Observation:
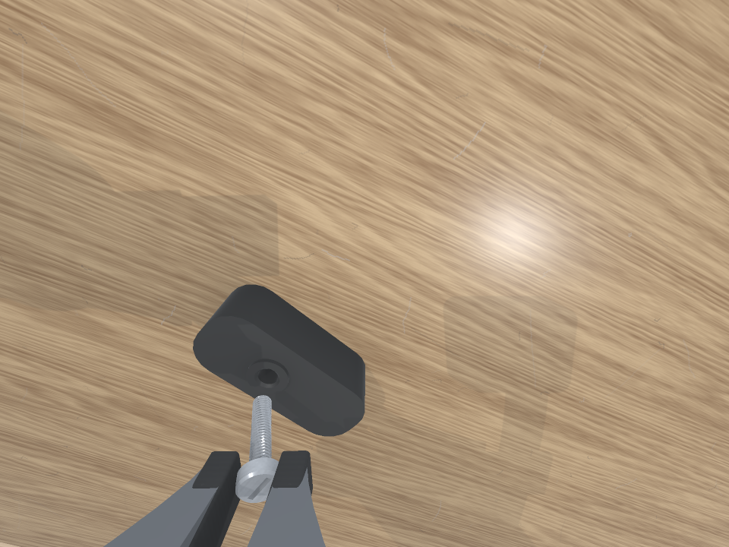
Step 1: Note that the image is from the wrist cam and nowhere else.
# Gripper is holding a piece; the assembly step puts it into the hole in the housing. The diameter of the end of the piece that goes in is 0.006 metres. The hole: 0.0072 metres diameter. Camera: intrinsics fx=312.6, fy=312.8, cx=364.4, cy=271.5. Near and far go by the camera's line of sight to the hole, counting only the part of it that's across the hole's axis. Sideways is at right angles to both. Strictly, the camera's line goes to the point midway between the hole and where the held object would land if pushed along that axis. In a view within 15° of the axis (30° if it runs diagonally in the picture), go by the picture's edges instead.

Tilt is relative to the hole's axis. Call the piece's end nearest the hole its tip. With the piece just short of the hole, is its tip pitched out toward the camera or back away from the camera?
Back away from the camera
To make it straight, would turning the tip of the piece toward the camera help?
Yes
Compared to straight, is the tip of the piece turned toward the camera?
No
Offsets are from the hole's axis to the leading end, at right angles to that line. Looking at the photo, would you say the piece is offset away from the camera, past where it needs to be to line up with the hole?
Yes
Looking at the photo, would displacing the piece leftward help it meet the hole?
Yes
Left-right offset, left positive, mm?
-1.4 mm
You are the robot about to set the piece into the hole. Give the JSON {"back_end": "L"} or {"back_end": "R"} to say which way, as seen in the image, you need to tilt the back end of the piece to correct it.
{"back_end": "L"}
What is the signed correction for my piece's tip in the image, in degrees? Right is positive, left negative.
14.1°
